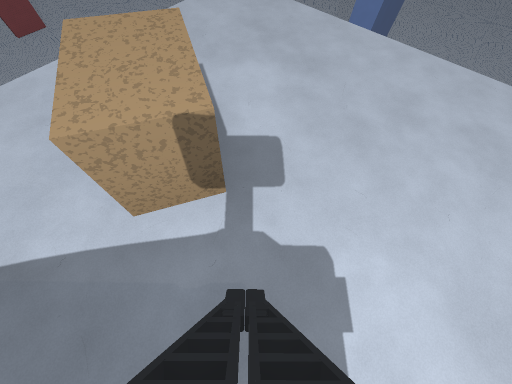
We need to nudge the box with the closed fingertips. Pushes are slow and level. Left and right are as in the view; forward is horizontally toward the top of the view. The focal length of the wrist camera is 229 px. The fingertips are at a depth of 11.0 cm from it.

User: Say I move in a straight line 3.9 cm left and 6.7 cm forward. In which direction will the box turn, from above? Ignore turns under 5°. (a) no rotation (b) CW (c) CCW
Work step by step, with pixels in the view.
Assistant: The push goes from (245, 296) to (183, 175).
In the view, it goes mostly up.
The center of mass is at (155, 117). Projected to the push's height, it's at (168, 147).
The push's line passes through the center of mass.
Pushing up, through the center of mass, slides it with almost no turn.
Answer: a

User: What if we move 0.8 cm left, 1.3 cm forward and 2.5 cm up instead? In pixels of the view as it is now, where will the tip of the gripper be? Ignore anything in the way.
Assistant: (225, 256)

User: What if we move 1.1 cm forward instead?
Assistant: (245, 271)

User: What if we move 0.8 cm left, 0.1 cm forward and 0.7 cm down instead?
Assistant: (229, 295)
